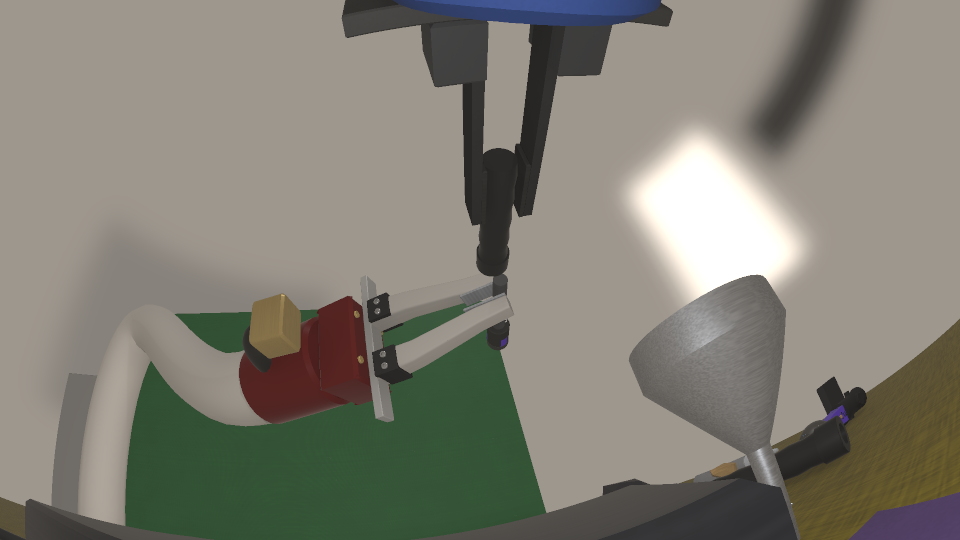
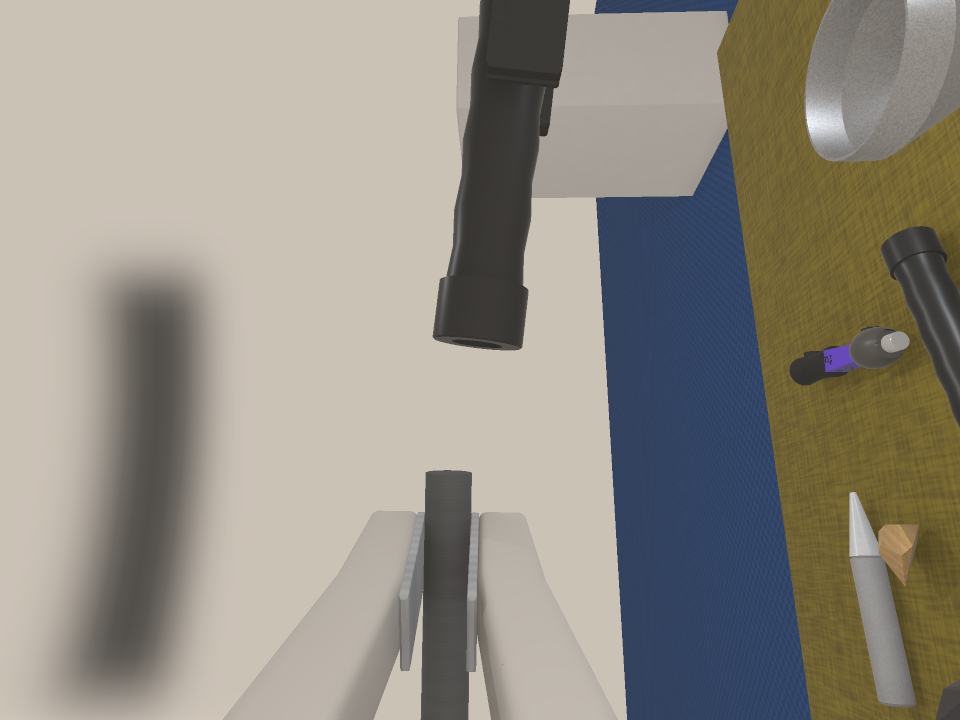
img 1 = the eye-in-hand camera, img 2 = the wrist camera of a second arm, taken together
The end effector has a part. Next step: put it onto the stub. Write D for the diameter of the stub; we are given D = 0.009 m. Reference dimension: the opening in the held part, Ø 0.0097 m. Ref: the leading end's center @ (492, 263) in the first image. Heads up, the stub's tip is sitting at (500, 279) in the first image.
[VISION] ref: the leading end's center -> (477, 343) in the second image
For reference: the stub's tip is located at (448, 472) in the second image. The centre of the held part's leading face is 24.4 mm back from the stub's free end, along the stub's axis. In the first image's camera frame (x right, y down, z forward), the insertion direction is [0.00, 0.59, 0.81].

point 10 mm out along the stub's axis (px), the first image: (500, 269)
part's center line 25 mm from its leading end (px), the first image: (494, 235)
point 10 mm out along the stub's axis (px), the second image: (449, 420)
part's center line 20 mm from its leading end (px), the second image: (489, 238)
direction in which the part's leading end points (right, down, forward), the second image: [-0.12, 0.99, -0.08]
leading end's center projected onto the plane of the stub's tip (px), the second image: (475, 476)
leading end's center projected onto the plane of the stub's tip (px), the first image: (491, 289)

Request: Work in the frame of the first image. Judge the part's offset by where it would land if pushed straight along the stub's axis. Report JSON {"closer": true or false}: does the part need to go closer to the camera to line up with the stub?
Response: {"closer": false}

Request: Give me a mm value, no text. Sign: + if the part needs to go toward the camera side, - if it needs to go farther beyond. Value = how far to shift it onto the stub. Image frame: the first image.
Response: -7.0

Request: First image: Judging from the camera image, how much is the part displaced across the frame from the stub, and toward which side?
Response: 4.8 mm toward the left

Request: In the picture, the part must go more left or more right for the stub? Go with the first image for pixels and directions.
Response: More right

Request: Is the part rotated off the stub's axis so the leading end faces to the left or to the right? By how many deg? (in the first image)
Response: left, 2 deg

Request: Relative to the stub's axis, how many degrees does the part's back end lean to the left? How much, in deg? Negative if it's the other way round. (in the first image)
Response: -2

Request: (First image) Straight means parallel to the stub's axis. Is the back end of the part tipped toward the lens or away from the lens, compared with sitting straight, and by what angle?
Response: Toward the lens, 6°

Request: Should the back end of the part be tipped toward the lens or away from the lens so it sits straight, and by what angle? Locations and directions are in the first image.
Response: Away from the lens, 6°
